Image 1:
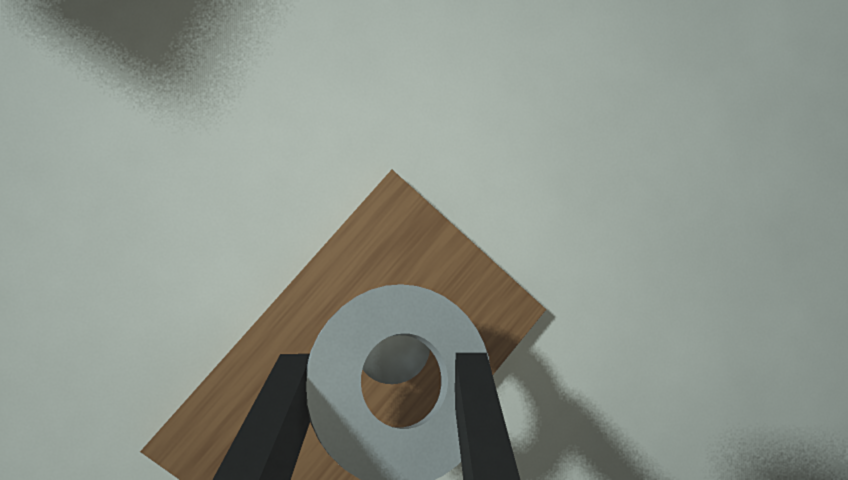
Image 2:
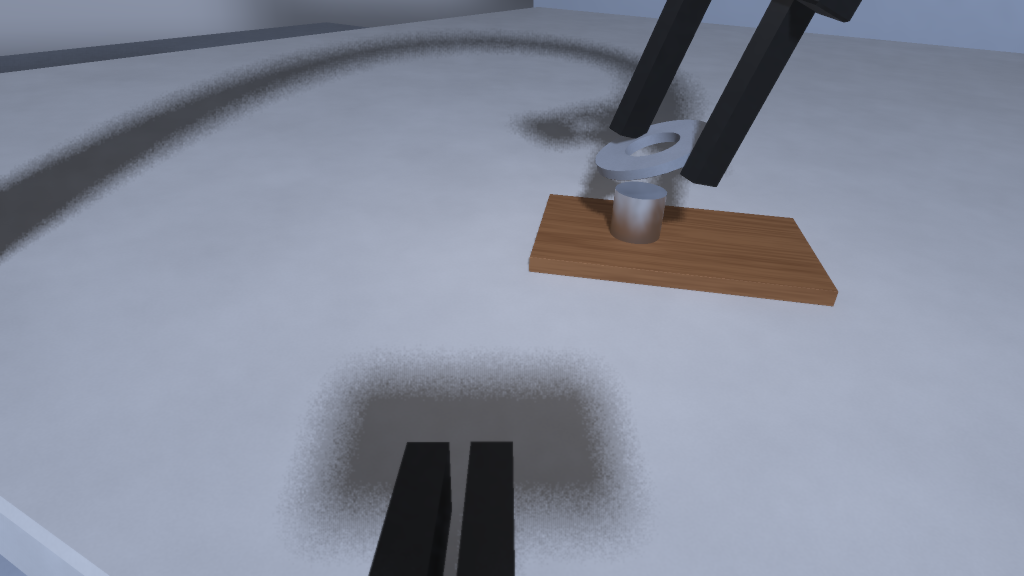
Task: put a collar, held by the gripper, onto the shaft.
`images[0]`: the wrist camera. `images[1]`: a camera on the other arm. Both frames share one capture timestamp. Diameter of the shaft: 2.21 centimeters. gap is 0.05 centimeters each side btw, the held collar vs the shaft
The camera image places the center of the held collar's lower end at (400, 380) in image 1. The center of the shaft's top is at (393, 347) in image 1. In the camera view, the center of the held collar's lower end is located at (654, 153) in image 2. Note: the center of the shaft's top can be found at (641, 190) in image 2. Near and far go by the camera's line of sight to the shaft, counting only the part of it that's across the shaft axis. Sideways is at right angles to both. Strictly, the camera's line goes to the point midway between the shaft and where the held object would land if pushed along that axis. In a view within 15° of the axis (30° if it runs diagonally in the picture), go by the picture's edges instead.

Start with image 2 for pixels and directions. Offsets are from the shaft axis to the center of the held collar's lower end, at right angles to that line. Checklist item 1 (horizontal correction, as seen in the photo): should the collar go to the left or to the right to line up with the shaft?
Left
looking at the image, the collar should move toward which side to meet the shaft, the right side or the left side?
the left side
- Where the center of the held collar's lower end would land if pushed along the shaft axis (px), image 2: (648, 188)
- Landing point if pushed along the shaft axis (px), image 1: (394, 362)
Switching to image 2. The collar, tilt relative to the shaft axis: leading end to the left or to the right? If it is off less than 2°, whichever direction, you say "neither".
Right
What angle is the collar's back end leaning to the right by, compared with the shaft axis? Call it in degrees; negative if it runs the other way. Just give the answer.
-20.5
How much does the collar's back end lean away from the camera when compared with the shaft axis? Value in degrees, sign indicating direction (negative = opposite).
-6.1
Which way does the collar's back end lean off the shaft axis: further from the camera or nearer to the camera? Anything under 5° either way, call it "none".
Nearer
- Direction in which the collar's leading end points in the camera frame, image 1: [-0.34, 0.29, 0.89]
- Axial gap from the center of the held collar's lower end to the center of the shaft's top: 15 mm
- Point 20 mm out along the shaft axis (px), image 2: (648, 144)
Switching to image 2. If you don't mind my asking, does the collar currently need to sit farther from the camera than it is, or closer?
closer
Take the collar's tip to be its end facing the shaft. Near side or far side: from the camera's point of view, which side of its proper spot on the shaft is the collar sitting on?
Far side
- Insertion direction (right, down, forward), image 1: [-0.17, -0.03, 0.98]
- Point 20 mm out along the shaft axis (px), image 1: (402, 367)
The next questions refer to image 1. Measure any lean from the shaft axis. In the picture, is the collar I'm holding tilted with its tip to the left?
Yes
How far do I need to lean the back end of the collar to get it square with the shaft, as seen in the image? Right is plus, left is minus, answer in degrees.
-16.4°
